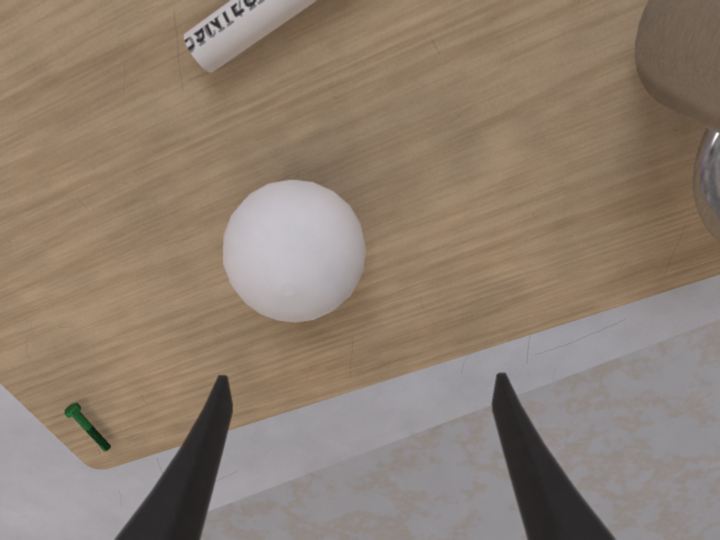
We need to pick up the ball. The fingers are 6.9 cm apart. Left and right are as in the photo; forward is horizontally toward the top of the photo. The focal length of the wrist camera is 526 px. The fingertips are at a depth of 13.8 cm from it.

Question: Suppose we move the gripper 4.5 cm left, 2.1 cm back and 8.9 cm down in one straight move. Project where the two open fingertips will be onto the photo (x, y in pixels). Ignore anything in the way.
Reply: (173, 280) and (335, 278)

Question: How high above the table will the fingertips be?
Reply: 3.0 cm

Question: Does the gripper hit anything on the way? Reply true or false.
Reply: true

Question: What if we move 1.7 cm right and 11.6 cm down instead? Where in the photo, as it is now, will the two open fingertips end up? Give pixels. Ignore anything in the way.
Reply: (322, 207) and (475, 205)
